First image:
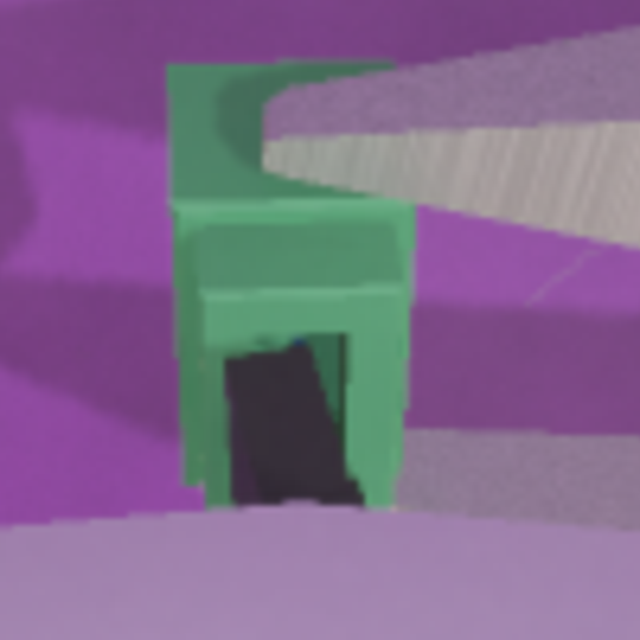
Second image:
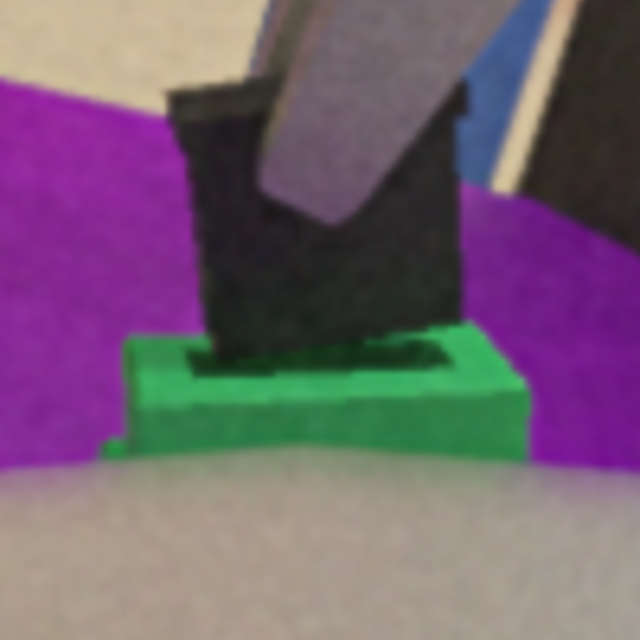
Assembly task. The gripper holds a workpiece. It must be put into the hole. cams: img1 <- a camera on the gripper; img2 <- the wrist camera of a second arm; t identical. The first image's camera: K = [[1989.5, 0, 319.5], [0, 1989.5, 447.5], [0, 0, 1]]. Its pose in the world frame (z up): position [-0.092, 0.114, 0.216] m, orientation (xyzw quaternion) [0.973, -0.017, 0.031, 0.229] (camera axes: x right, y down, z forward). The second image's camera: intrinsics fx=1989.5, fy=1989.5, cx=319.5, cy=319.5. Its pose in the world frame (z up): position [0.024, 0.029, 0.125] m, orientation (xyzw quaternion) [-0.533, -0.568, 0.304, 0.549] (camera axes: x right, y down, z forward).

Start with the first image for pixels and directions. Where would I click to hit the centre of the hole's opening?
[300, 424]
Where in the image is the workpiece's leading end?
[268, 426]
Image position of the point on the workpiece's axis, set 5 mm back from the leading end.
[284, 484]
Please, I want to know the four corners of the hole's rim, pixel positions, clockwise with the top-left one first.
[253, 336], [348, 332], [343, 506], [255, 509]
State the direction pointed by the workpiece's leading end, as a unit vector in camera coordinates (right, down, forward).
[-0.22, -0.75, 0.63]
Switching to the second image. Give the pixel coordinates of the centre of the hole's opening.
[318, 358]
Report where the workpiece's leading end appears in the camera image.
[332, 327]
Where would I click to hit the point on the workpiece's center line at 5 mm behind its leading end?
[327, 250]
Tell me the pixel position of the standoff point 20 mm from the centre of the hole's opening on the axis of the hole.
[321, 18]
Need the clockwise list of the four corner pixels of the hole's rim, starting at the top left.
[183, 349], [436, 339], [458, 368], [192, 379]
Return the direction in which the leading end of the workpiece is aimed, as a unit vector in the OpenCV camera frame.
[0.07, 0.90, 0.43]
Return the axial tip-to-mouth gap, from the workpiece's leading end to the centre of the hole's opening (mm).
1.3 mm
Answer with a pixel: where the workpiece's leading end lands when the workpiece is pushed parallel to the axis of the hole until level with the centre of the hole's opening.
[332, 347]
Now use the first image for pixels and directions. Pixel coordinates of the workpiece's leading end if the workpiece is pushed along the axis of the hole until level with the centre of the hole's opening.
[267, 412]
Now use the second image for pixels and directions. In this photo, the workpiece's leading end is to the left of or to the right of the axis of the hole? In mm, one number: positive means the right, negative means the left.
+0.8
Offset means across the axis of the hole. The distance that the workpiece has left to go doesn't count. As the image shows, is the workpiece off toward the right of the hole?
Yes
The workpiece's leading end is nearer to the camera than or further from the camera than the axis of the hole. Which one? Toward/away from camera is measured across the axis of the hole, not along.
further
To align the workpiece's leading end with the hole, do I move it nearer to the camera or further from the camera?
nearer
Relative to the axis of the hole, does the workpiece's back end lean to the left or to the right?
left
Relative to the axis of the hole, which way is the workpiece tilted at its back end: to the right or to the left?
left
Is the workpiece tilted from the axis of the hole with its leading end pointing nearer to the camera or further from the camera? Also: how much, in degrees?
further, 10°
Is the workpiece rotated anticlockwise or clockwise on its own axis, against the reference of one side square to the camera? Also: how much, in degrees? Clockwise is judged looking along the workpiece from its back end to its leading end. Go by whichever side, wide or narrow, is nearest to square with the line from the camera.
anticlockwise, 10°
